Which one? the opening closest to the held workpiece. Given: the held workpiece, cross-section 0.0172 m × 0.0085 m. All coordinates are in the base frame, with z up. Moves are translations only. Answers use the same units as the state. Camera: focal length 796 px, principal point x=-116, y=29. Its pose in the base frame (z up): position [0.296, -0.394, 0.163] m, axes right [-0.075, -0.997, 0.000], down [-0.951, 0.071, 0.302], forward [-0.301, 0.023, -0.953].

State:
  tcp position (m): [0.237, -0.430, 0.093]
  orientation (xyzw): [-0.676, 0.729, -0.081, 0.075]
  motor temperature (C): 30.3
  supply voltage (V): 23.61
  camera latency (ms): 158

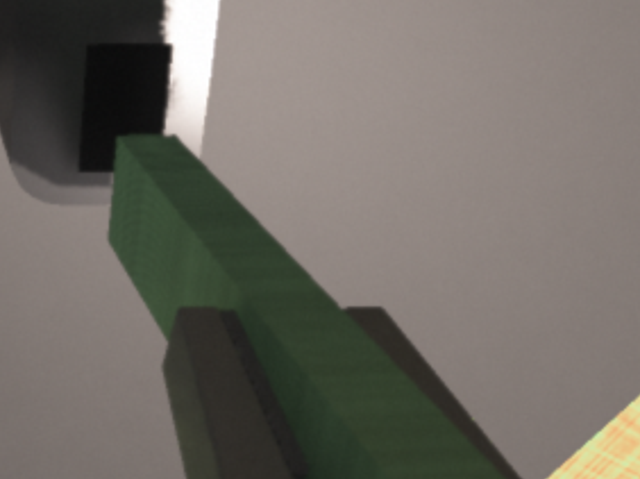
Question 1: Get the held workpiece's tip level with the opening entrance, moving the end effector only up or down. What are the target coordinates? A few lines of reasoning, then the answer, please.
Now at [0.237, -0.430, 0.093]
Move by [0.000, 0.000, -0.011]
x: 0.237 + 0.000 = 0.237
y: -0.430 + 0.000 = -0.430
z: 0.093 - 0.011 = 0.082
=> [0.237, -0.430, 0.082]
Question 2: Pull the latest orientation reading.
[-0.676, 0.729, -0.081, 0.075]
